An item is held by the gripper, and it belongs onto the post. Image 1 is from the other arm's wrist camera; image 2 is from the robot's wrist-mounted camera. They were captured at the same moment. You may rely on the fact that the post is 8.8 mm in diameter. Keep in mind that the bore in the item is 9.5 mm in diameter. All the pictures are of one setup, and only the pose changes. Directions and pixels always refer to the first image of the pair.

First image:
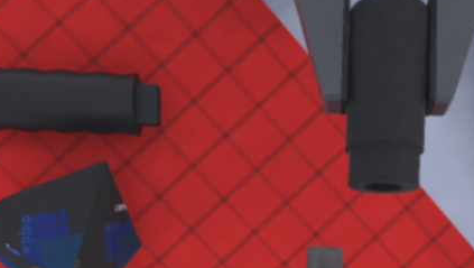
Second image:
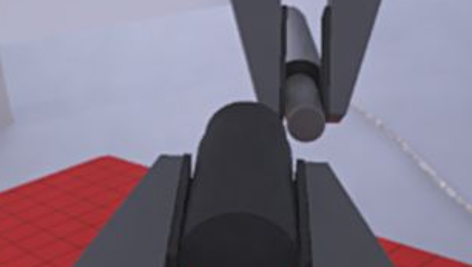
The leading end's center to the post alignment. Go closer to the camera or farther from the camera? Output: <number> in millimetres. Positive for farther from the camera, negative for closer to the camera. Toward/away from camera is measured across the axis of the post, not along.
+0.6
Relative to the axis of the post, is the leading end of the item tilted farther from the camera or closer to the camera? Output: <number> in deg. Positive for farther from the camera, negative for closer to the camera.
-9.6
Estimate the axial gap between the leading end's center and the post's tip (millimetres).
14.7 mm

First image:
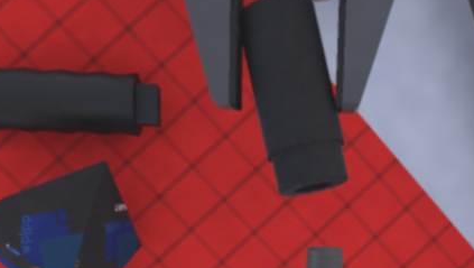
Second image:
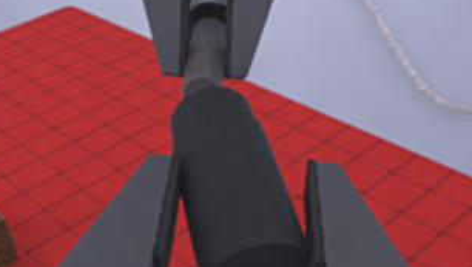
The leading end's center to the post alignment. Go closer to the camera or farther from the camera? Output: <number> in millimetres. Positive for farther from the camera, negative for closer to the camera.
+2.0
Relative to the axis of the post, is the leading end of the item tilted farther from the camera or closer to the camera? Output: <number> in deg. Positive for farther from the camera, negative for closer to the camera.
-7.8
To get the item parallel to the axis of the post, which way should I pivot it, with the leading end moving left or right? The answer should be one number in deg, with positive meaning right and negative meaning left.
-14.3
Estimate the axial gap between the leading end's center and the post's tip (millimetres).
14.1 mm

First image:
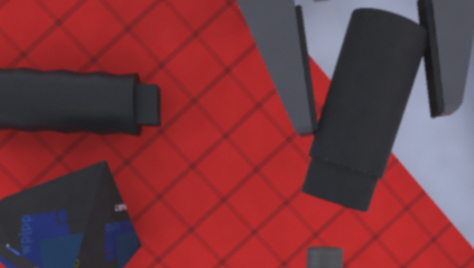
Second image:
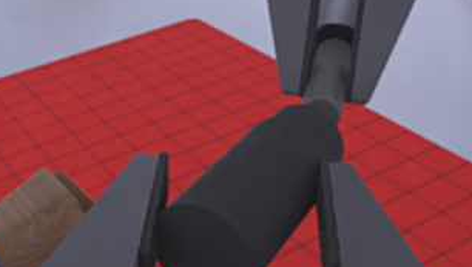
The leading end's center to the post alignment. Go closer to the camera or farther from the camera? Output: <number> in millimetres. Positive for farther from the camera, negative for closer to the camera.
-0.4
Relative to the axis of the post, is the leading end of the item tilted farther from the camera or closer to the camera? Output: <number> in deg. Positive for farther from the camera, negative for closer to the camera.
+1.7
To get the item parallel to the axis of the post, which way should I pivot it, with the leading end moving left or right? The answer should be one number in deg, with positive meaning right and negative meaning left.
+15.7
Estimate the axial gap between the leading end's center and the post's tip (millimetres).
10.8 mm

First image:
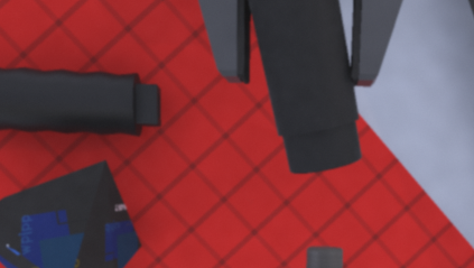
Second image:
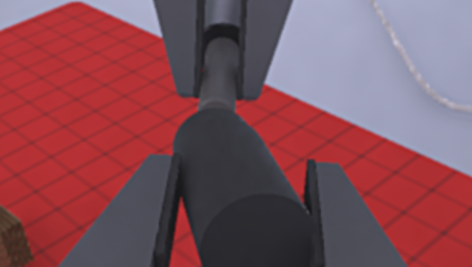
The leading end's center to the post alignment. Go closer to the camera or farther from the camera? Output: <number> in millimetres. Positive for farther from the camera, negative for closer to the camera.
+4.9
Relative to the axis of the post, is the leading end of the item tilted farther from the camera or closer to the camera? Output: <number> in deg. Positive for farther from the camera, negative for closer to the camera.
+12.8
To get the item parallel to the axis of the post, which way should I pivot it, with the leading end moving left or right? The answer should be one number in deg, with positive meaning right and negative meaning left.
-13.0
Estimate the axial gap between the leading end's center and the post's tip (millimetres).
19.2 mm
